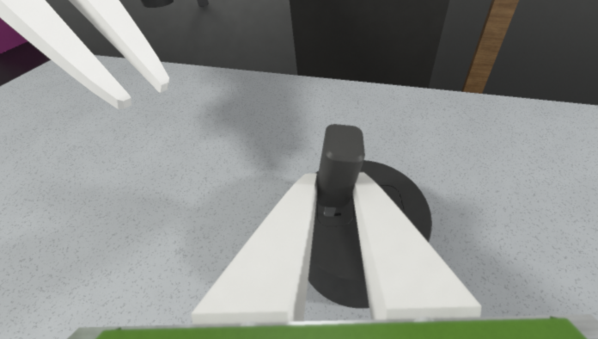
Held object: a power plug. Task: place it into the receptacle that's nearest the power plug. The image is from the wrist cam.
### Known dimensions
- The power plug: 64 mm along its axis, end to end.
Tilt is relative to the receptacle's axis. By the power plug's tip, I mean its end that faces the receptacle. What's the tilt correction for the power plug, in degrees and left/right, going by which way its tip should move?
8.7° right

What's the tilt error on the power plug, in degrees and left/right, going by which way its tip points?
8.7° left

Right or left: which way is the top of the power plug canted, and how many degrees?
Right, 8.7 degrees

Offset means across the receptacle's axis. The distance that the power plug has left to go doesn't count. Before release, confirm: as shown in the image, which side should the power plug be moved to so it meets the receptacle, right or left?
Right

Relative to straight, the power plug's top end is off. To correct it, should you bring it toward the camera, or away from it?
away

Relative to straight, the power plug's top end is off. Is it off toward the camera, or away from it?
toward

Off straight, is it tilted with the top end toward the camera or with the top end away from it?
Top toward
